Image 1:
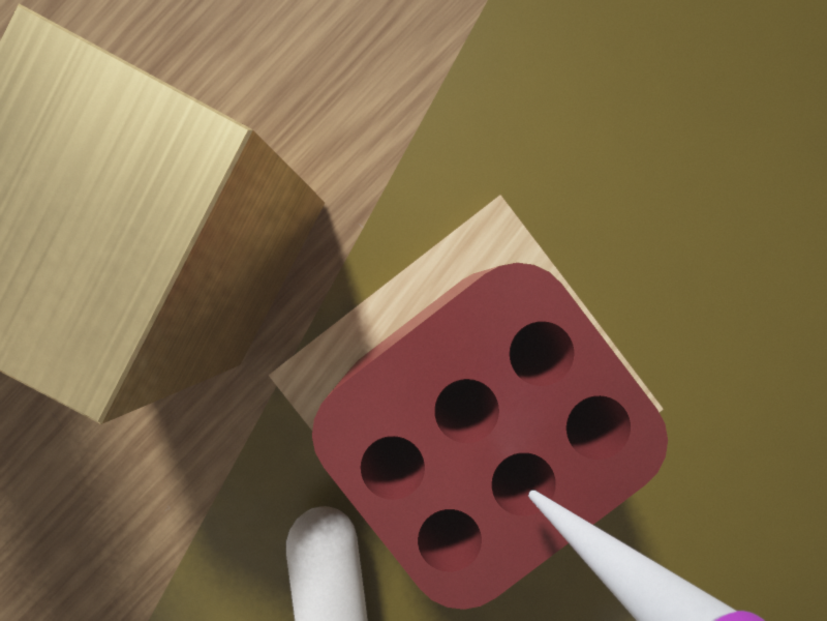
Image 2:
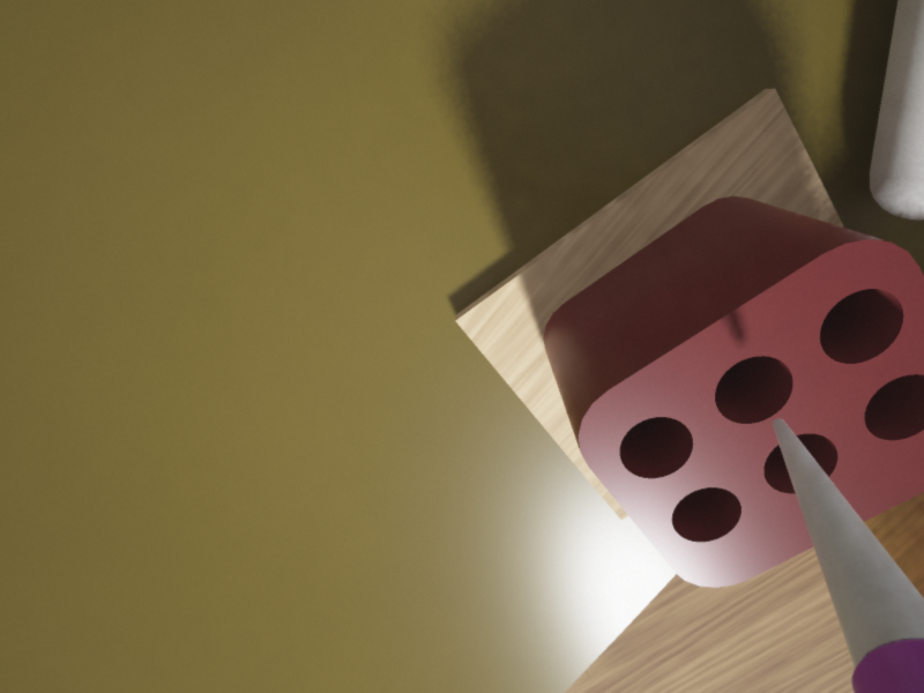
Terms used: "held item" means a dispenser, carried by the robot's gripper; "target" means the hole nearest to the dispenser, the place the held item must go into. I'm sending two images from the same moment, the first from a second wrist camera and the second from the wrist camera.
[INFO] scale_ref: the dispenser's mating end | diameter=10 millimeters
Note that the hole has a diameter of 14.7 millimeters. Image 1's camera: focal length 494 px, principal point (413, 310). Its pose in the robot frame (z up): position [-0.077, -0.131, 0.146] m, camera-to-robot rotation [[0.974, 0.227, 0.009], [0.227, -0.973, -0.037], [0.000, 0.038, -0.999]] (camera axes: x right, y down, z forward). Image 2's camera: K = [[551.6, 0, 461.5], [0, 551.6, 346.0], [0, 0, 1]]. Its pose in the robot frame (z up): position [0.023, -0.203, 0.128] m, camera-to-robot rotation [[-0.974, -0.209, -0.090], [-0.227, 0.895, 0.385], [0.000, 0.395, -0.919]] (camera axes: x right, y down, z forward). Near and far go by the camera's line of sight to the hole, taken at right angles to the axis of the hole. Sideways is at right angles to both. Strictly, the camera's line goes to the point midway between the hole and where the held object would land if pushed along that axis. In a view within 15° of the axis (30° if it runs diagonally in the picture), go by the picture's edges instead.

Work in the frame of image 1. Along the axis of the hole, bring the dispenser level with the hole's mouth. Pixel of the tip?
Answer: (523, 478)
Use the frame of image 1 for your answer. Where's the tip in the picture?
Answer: (533, 495)
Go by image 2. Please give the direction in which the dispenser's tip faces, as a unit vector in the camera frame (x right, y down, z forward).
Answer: [0.23, -0.40, 0.89]
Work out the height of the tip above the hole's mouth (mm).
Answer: 9.4
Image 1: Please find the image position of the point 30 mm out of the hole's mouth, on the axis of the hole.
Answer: (563, 554)
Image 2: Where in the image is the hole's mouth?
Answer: (753, 390)
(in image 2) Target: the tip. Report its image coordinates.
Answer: (778, 423)
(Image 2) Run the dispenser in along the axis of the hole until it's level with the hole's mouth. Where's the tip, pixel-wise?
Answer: (752, 397)
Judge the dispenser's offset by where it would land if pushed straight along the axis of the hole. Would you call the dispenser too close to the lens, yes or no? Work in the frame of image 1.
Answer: Yes
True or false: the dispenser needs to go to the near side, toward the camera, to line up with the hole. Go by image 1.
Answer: False
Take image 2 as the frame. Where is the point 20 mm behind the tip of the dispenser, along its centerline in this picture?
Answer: (818, 495)
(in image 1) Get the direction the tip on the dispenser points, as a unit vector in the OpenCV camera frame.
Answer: [-0.23, -0.02, 0.97]
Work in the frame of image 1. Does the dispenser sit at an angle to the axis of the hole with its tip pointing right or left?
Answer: left
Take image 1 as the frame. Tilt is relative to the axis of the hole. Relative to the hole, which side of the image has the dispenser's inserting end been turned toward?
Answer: Left
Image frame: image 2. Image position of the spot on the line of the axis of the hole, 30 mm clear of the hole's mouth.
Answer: (856, 490)
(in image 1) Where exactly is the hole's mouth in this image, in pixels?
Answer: (523, 484)
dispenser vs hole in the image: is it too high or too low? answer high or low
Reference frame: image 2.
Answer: low
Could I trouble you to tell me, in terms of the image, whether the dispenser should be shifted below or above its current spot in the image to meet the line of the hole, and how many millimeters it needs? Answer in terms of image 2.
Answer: Above, 1.0 mm
